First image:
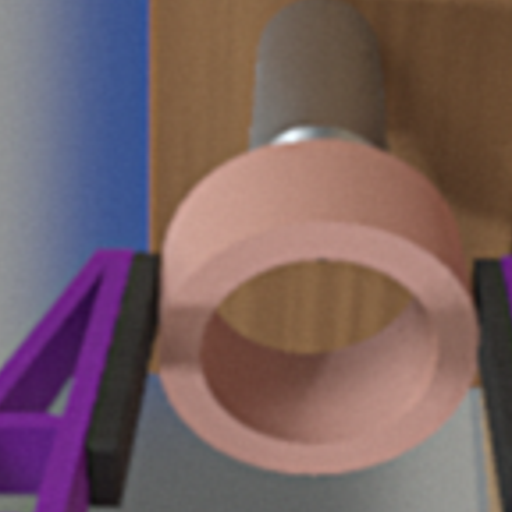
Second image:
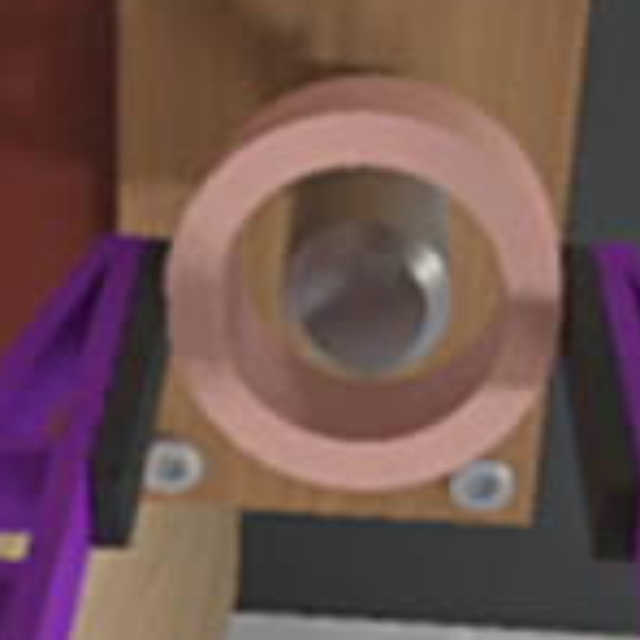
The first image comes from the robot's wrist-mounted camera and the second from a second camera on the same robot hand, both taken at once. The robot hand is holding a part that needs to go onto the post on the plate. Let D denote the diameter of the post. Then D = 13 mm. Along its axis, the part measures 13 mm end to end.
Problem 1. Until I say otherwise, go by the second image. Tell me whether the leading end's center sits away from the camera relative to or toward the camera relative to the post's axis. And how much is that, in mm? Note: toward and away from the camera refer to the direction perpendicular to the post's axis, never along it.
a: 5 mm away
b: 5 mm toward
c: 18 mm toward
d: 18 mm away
b
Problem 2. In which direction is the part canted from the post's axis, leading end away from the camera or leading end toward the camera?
Away
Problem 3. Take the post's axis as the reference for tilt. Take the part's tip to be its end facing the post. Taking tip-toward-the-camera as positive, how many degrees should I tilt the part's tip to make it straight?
7 degrees
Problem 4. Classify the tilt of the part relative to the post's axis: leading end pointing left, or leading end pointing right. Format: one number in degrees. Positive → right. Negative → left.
3
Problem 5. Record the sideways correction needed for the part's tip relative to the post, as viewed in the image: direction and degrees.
Left, 3°
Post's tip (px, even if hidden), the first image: [319, 202]
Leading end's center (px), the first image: [312, 266]
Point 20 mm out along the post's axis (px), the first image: [320, 313]
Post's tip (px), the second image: [363, 309]
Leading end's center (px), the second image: [372, 254]
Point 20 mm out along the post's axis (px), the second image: [357, 437]
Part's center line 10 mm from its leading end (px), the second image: [363, 294]
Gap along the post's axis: 2 mm
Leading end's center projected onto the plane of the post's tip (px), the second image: [372, 244]
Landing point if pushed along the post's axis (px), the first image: [312, 256]
